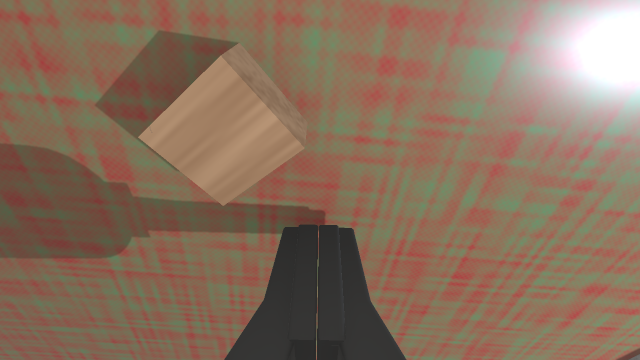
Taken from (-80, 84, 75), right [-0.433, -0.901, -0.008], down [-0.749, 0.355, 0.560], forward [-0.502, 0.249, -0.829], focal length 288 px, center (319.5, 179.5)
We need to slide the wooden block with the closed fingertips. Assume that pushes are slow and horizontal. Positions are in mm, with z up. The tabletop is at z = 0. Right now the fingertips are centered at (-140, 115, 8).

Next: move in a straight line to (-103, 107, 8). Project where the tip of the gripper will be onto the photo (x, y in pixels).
(283, 133)

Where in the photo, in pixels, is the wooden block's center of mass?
(230, 129)

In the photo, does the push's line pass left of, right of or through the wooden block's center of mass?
Right of it

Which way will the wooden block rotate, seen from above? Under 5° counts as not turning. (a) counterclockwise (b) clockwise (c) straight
a

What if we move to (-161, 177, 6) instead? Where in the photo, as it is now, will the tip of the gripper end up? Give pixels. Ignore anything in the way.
(206, 312)

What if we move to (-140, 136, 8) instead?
(262, 257)
